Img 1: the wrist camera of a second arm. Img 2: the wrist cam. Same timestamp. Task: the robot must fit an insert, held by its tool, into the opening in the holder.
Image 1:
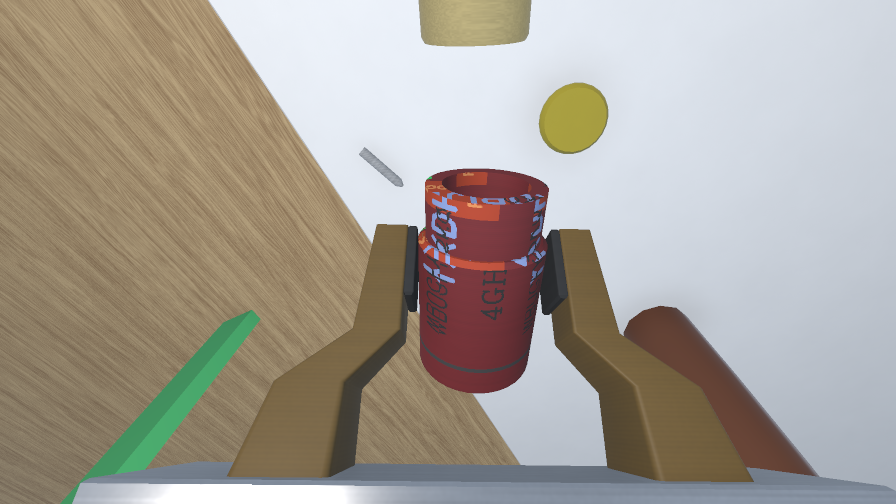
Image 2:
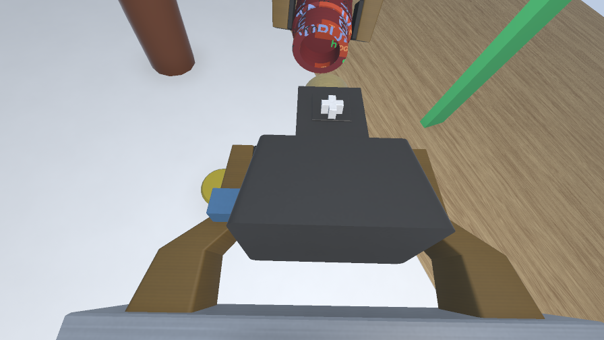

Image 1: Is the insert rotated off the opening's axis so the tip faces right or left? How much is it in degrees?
3 degrees right

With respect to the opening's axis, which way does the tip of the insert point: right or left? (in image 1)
Right

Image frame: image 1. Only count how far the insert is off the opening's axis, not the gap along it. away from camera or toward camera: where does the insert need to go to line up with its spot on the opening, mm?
away from camera, 1.5 mm

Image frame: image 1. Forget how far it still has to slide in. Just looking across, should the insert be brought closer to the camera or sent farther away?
farther away

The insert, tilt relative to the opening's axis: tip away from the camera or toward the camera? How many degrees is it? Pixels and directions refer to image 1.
8 degrees away

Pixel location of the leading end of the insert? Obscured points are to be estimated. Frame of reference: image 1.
[474, 40]

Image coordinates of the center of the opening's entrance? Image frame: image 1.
[486, 183]

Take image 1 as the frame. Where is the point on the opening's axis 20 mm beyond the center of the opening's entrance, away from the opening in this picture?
[495, 68]

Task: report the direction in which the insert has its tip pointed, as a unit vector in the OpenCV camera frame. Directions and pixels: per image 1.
[0.03, 0.81, 0.58]

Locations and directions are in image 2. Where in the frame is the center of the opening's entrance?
[319, 51]

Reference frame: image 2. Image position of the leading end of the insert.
[325, 92]

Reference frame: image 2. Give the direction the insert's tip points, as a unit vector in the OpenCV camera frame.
[0.02, -0.84, 0.55]

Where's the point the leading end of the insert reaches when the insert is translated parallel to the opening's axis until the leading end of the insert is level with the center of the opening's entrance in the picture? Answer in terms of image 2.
[329, 50]

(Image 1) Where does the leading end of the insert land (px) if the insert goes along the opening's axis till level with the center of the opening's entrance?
[467, 185]
